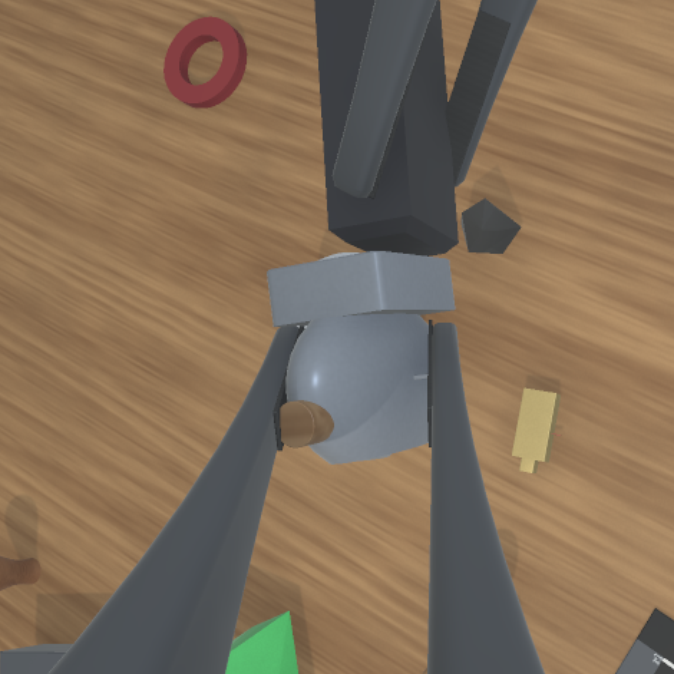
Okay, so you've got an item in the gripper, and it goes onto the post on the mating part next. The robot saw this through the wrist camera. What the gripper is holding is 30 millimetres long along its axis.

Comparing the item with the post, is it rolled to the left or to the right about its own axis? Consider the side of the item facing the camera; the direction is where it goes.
left
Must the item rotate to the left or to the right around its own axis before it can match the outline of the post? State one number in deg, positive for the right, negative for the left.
3.9
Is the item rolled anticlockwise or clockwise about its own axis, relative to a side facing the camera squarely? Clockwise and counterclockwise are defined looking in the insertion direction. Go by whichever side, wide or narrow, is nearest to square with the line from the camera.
anticlockwise
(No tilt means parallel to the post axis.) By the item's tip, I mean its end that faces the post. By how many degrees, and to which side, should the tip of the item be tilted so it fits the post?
3.2° to the right
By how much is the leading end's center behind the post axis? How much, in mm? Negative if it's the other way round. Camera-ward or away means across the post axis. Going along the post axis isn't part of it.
-6
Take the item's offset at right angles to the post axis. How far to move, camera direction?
6 mm away from the camera.
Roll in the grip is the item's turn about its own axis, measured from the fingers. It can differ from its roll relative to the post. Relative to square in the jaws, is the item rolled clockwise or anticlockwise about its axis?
anticlockwise
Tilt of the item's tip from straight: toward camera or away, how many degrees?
Toward, 6.9°
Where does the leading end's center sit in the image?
(362, 264)
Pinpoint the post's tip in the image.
(397, 248)
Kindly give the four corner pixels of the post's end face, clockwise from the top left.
(346, 242), (405, 232), (444, 253), (390, 262)
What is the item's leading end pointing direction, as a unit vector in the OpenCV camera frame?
[-0.12, -0.99, 0.00]
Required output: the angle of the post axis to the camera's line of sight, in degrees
75.9°
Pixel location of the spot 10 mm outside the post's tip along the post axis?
(401, 306)
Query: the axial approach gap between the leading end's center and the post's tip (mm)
4 mm
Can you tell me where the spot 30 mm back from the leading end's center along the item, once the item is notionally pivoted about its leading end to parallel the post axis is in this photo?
(374, 450)
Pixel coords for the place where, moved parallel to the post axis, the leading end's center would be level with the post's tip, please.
(360, 241)
